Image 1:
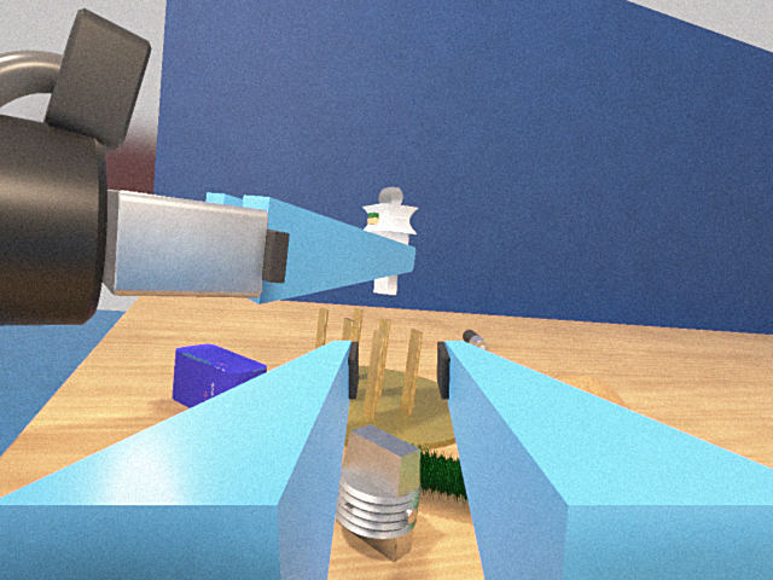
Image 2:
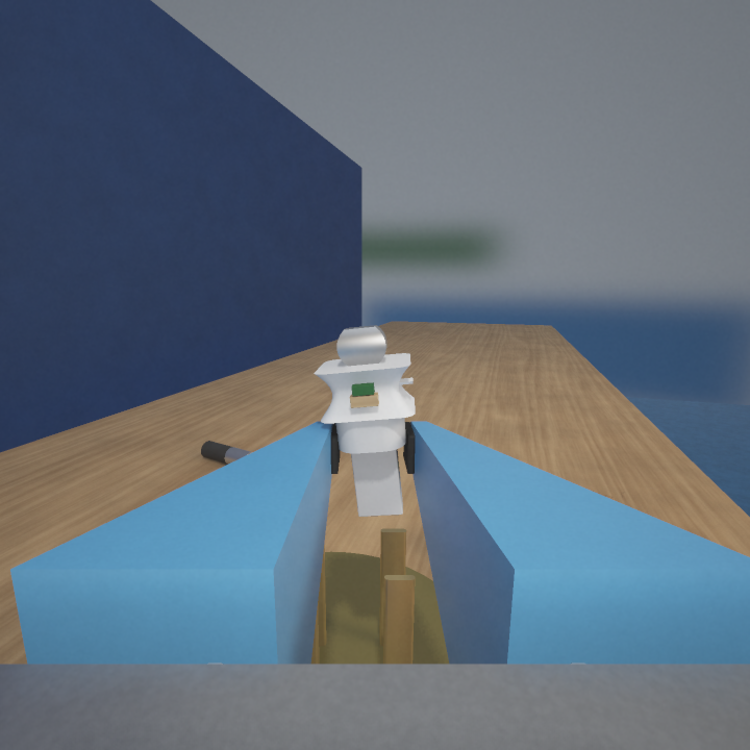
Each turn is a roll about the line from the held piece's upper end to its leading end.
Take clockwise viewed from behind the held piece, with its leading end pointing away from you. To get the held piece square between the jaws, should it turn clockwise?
no
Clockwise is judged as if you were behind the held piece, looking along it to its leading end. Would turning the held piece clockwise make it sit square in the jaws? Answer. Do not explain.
no
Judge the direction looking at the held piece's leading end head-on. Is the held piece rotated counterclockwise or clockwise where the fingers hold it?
counterclockwise
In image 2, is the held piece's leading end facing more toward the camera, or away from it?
away
